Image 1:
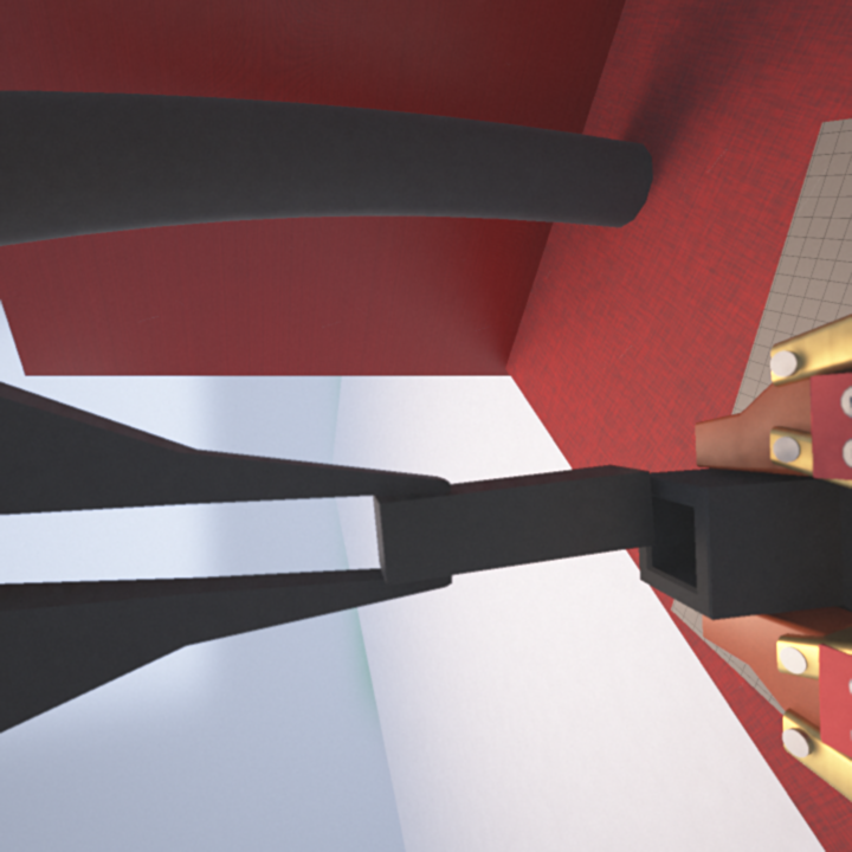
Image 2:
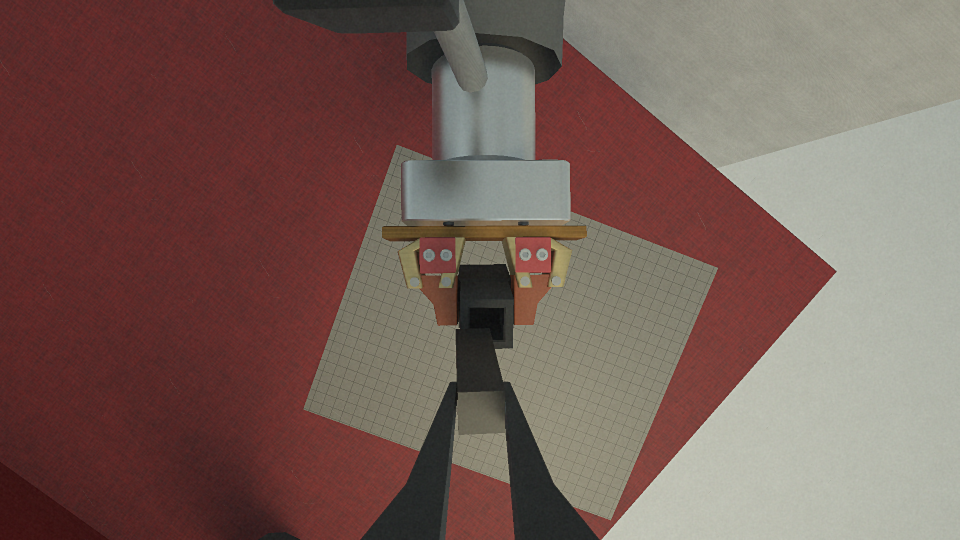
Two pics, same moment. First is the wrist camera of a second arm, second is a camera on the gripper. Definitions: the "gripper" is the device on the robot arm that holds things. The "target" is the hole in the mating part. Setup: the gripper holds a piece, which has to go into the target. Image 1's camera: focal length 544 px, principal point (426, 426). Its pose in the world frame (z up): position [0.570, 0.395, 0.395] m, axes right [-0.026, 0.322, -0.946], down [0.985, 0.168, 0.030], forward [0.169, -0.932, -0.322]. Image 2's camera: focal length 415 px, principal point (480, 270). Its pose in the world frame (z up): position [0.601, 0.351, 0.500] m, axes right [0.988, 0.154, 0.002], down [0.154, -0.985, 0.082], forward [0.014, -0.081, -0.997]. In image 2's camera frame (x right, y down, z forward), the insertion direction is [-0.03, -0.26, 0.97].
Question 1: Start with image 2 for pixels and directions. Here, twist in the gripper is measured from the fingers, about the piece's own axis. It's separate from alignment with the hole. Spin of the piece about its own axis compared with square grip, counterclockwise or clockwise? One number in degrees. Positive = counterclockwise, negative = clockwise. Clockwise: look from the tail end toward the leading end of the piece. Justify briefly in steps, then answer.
Across its leading end, its midline runs from (455, 344) to (489, 343)
Square in the fingers, that would run from (455, 344) to (489, 344)
So it's rolled about 0°
=> 0
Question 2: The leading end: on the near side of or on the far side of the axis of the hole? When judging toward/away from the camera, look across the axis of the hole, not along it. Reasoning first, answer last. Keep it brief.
Image 2: leading end at (472, 344), hole at (486, 324)
Image 1: leading end at (631, 502), hole at (668, 539)
Let g be the gap along the axis, d the offset away from image 2's camera, and s the offset to the right in image 2
s ≈ -7.0 mm
In image 2 it looks 8.1 mm out along the axis: 0.38 g + 0.92 d + 0.04 s = 8.1
In image 1 it looks 5.9 mm out along the axis: 0.85 g + 0.51 d + 0.11 s = 5.9
Solving: g = 3.2 mm, d = 7.8 mm
=> Far side
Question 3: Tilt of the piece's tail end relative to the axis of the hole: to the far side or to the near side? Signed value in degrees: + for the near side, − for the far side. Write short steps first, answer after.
If it were straight, the piece would be seen about 25° from end-on
It's seen about 24° from end-on
Its tail end leans 25 - 24 = 1° to the near side, so its leading end points to the far side
=> 1
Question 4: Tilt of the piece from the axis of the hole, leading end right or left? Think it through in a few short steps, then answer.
Leading end at (472, 344)
50 mm back along its center line: (480, 404)
If it were straight, that would be at (474, 408)
The difference has a component of 6.6 px right
At about 2.97 px/mm, that's 6.6 / 2.97 = 2.2 mm
Its tail end leans asin(2.2 / 50) = 3° that way, so its leading end points left
=> Left
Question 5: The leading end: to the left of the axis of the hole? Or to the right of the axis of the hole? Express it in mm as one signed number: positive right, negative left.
-7.0
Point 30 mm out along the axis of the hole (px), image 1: (527, 552)
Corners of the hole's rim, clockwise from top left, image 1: (646, 495), (691, 507), (694, 589), (648, 566)
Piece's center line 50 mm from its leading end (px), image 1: (405, 532)
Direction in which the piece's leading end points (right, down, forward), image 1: [0.98, -0.10, 0.18]
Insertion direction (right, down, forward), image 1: [0.99, -0.05, 0.15]
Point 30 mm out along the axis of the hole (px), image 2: (490, 354)
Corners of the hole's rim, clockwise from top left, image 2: (469, 308), (504, 308), (503, 340), (469, 340)
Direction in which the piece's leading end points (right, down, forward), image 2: [-0.07, -0.23, 0.97]
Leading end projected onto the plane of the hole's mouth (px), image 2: (472, 341)
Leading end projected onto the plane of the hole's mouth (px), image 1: (645, 501)
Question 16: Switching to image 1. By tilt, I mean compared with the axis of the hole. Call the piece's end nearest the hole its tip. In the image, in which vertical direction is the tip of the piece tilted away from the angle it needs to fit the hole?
Up
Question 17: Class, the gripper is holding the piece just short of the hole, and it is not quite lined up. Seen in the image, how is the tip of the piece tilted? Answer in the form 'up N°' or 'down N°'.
up 3°
